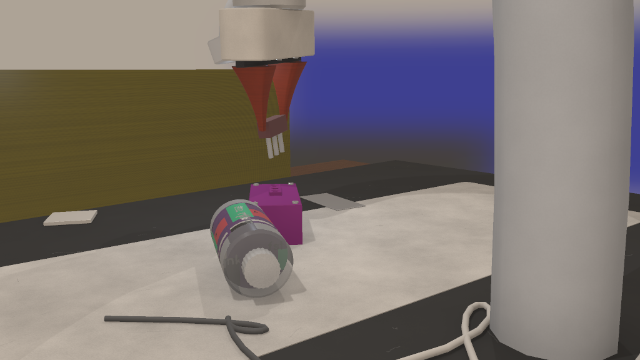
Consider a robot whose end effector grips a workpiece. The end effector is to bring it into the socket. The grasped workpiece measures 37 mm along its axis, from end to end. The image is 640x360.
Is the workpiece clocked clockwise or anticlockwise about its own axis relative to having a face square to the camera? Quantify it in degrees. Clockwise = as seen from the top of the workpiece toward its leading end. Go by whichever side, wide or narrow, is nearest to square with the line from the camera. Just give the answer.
Clockwise, 30°
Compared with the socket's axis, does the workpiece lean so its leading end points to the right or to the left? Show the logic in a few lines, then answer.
Leading end at [276, 154]
30 mm back along its center line: [272, 125]
If it were straight, that would be at [276, 124]
The difference has a component of 3.7 px to the left
At about 1.01 px/mm, that's 3.7 / 1.01 = 3.7 mm
Its top leans asin(3.7 / 30) = 7° that way, so its leading end points to the right
Answer: Right
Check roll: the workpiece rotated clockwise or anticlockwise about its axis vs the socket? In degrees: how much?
Clockwise, 30°
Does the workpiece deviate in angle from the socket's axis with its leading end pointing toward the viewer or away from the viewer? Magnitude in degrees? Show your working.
If it were straight, the workpiece would be seen about 82° from end-on
It's seen about 78° from end-on
Its top leans 82 - 78 = 4° toward the viewer, so its leading end points away from the viewer
Answer: Away, 4°
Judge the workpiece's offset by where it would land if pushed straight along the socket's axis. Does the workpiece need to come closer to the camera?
Yes.
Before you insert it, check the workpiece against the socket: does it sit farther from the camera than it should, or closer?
Farther
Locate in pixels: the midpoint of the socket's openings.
[275, 188]
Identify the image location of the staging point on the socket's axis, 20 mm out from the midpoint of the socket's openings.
[274, 167]
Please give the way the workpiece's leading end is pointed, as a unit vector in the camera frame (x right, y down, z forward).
[0.12, 0.96, 0.26]
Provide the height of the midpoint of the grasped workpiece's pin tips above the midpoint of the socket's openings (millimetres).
26.6 mm
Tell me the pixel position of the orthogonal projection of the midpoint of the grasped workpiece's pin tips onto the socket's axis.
[274, 160]
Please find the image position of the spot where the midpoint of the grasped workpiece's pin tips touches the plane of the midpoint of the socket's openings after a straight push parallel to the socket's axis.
[277, 180]
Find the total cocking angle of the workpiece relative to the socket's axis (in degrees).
8°
